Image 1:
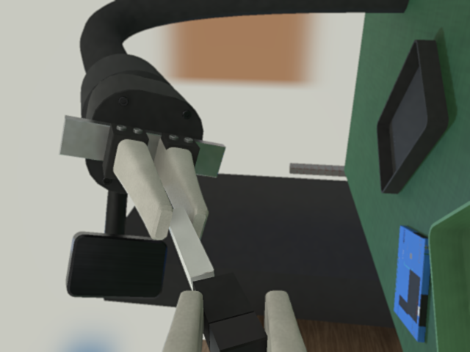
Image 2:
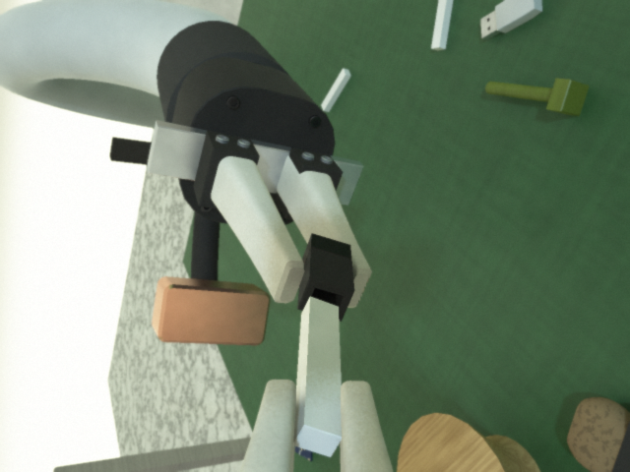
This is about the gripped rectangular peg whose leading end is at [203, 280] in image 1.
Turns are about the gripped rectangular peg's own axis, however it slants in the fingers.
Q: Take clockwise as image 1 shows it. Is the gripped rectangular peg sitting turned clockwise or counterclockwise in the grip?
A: Counterclockwise
